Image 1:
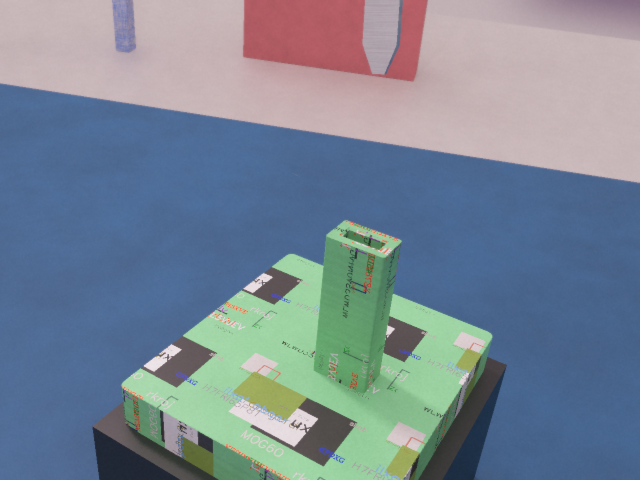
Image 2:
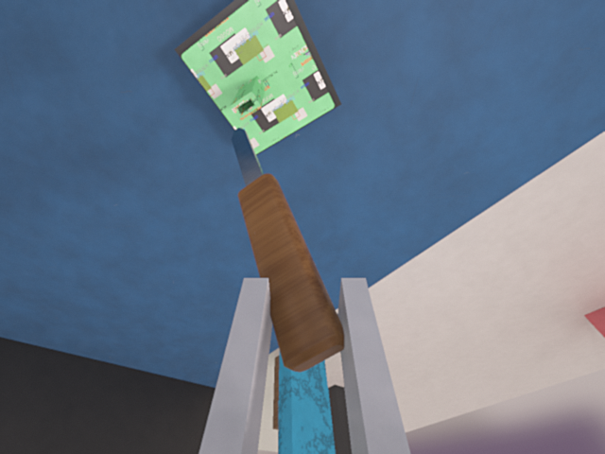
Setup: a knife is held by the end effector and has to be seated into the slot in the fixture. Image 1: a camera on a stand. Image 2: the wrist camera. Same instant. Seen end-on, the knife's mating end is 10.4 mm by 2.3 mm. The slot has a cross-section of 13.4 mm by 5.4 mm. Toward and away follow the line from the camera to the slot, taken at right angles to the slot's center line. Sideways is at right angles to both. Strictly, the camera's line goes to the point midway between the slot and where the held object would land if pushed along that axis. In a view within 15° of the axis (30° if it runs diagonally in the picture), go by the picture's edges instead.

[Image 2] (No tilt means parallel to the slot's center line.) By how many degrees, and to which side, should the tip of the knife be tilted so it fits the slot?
17° to the right

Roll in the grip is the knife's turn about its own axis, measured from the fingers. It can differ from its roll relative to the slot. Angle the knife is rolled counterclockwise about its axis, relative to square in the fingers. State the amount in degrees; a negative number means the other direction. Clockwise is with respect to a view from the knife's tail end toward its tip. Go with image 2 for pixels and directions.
29

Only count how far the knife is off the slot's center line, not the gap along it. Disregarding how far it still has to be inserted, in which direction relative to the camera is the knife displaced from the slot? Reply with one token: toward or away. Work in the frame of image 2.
toward

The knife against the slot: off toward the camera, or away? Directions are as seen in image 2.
toward the camera
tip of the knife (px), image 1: (379,74)
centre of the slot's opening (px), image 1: (364,238)
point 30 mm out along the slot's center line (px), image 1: (375,153)
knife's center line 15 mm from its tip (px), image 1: (382,18)
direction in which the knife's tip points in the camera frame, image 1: [-0.05, 0.97, 0.24]
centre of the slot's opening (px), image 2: (245,106)
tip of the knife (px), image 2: (236,129)
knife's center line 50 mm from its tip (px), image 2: (253,174)
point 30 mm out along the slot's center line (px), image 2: (241,119)
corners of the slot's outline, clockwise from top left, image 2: (236,108), (250,99), (254,105), (241,114)
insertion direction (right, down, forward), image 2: [-0.06, -0.64, 0.76]
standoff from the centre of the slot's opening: 54.2 mm
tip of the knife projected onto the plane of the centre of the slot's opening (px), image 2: (246,104)
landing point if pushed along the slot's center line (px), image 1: (358,238)

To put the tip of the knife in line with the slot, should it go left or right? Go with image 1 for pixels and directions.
right
